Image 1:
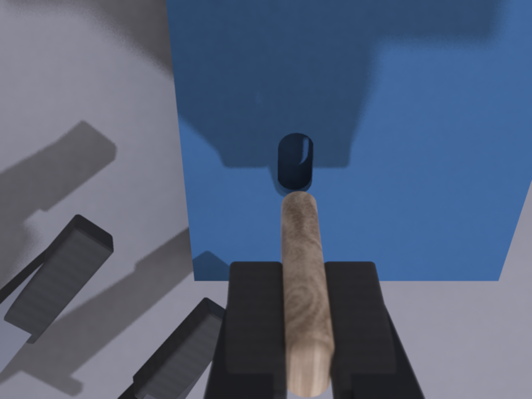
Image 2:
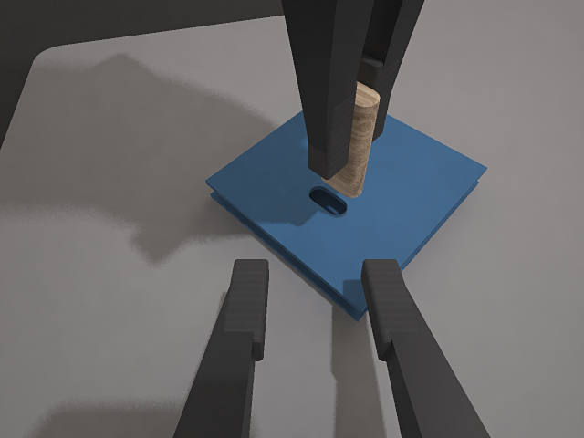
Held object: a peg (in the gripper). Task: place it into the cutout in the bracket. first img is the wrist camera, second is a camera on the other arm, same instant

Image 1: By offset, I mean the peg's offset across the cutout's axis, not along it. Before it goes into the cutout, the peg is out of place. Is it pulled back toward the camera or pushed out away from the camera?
Pushed out
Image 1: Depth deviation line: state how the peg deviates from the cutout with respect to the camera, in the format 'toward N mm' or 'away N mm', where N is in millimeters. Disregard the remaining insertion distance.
away 5.9 mm
